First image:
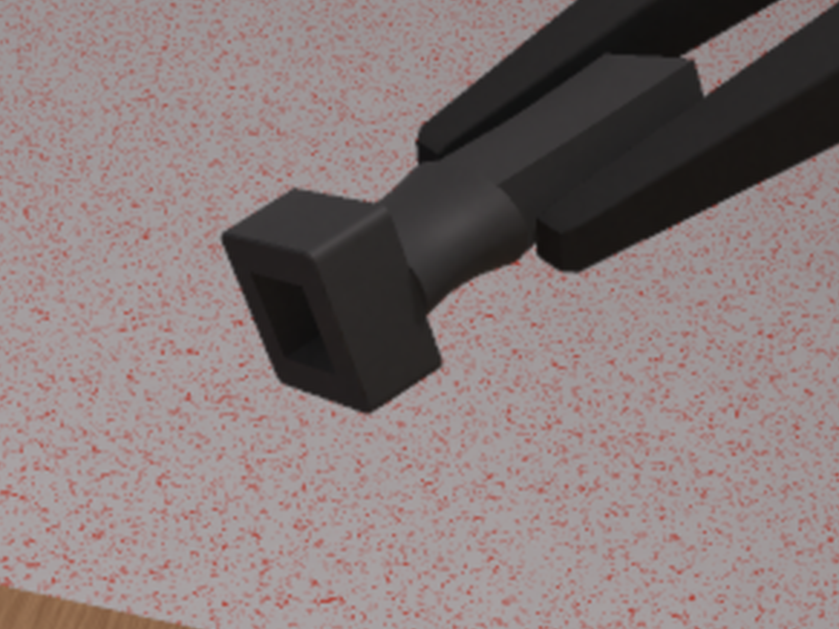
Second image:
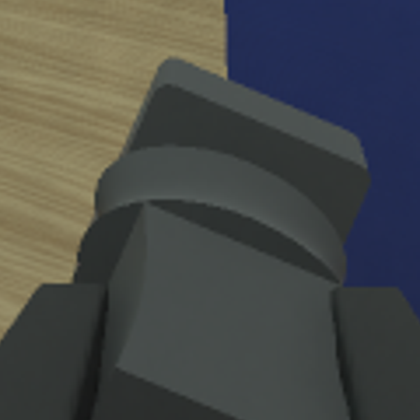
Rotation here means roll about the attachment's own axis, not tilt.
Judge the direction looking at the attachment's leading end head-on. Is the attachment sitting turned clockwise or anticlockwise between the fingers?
anticlockwise

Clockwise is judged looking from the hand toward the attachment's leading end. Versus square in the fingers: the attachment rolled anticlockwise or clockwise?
clockwise
